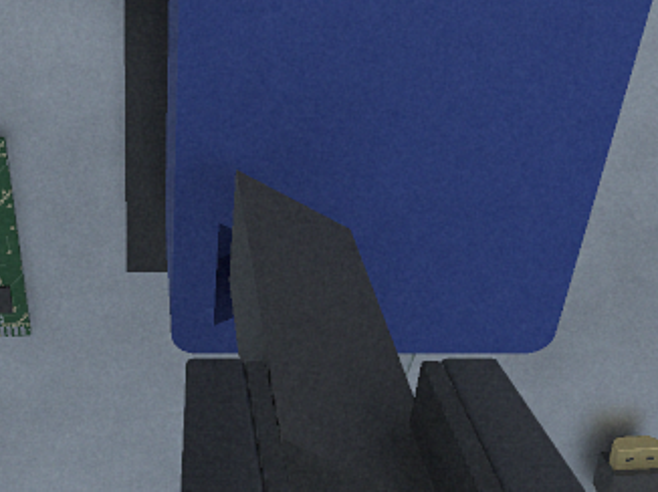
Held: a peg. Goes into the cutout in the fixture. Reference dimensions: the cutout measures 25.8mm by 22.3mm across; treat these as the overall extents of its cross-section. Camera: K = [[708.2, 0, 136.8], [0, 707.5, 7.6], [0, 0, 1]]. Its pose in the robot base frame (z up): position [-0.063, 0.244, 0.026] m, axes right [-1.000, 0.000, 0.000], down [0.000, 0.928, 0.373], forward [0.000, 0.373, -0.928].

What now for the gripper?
Shift the peg 5 mm left and 19 mm farther from the camera. Then push it straight in.
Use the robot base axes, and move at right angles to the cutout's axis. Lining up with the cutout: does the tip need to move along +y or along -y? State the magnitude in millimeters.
19 mm +y
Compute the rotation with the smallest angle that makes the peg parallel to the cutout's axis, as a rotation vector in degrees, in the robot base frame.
[-1, -2, 0]
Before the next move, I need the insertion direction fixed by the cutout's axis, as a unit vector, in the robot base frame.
[0.00, 0.00, -1.00]
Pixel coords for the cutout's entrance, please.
(254, 276)
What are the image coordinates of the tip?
(271, 227)
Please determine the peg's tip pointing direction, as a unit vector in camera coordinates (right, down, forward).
[0.03, -0.36, 0.93]
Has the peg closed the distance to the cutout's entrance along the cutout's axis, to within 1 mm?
No
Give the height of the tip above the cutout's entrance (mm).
9
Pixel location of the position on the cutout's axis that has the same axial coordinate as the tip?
(261, 313)
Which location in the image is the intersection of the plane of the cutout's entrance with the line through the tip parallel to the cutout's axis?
(262, 194)
